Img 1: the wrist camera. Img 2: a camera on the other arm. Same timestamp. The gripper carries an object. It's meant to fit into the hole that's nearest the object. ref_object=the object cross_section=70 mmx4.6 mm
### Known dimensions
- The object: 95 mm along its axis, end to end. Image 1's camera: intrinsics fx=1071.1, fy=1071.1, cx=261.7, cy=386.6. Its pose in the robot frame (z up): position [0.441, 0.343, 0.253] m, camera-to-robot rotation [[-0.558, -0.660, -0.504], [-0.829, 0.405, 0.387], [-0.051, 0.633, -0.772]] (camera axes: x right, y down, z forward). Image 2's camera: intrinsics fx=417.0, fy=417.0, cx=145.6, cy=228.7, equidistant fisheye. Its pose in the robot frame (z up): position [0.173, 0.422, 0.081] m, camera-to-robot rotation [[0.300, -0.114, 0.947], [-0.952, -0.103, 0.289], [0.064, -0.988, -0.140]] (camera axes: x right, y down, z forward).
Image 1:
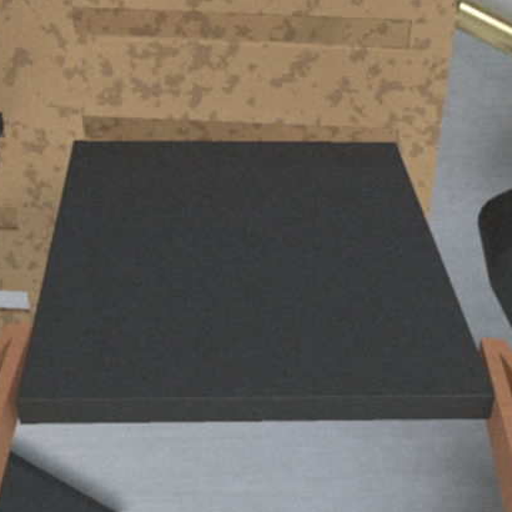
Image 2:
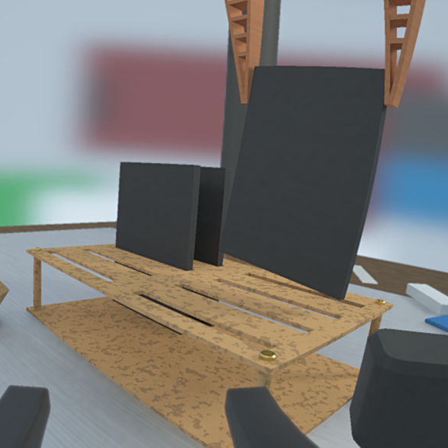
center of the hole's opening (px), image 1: [239, 135]
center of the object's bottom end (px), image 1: [235, 150]
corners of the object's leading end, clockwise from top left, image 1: [73, 139], [395, 141], [393, 161], [75, 159]
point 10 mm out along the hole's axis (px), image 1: [236, 156]
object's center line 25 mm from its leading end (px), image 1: [240, 201]
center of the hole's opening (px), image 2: [271, 296]
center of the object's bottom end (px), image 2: [276, 273]
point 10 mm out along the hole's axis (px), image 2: [274, 275]
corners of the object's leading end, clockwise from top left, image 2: [218, 251], [224, 251], [344, 299], [339, 300]
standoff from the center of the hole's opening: 11 mm
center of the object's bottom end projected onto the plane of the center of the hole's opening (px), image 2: [273, 295]
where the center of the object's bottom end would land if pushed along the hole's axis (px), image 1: [239, 128]
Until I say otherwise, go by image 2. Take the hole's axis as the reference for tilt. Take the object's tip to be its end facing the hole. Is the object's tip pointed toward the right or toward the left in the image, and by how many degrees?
Toward the left, 7°
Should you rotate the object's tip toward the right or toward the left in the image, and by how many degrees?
Toward the right, 7°
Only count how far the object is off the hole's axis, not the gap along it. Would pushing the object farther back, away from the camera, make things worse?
Yes
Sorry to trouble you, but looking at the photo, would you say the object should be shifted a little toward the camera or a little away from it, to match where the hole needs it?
toward
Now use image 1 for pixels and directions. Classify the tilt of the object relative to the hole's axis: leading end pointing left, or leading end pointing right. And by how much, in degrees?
5° left
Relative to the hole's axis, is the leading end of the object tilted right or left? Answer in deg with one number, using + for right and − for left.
-5
